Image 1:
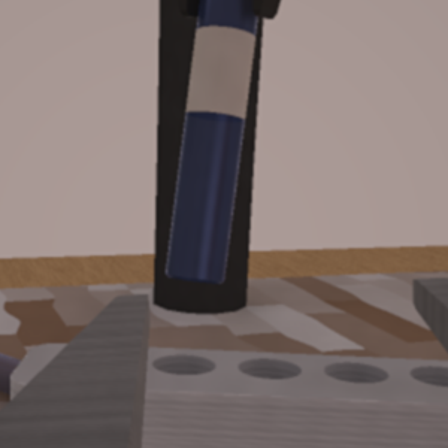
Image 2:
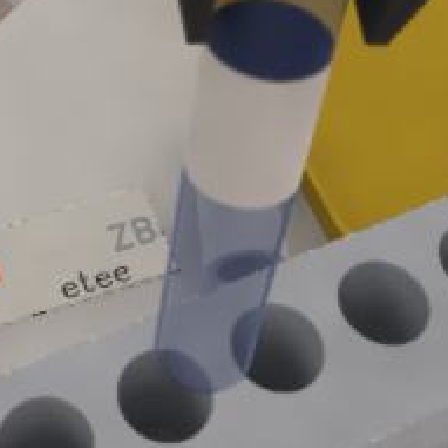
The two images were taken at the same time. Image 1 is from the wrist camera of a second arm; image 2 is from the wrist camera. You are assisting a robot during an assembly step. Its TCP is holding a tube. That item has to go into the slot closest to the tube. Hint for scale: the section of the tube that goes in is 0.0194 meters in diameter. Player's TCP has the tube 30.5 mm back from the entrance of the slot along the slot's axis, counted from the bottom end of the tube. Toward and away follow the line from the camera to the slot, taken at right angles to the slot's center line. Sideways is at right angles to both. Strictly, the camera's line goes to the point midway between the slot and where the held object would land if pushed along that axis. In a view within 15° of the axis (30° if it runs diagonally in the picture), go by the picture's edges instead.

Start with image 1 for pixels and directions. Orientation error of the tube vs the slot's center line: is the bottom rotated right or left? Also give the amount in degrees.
5° left
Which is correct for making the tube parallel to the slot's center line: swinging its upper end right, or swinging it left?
Left
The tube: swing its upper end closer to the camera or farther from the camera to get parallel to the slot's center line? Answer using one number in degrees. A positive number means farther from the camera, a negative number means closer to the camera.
-10
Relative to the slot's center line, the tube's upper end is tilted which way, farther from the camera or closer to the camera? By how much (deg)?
10° farther
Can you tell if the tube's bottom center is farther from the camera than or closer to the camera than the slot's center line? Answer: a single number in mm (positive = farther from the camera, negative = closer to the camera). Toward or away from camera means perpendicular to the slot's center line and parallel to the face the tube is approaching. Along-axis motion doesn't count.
-4.2
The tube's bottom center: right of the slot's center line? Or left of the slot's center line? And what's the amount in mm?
2.5 mm right
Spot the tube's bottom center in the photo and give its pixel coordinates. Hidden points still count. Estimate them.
[194, 280]
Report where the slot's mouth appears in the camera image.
[184, 364]
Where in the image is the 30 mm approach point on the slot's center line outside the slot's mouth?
[187, 278]
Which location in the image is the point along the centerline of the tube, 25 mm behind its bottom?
[204, 204]
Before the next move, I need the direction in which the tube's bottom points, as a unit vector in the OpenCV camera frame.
[-0.13, 0.99, 0.02]
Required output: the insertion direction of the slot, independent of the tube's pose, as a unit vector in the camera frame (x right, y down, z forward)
[-0.03, 0.98, 0.19]
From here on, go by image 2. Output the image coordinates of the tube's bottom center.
[201, 352]
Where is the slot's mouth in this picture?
[165, 394]
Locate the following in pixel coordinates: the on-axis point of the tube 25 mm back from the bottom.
[218, 273]
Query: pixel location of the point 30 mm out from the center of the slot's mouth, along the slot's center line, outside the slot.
[180, 339]
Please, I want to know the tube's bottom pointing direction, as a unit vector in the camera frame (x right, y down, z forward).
[-0.03, 0.75, 0.66]
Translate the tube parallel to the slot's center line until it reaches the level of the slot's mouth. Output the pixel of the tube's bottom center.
[183, 407]
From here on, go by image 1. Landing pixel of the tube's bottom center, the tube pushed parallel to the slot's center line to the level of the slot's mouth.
[191, 368]
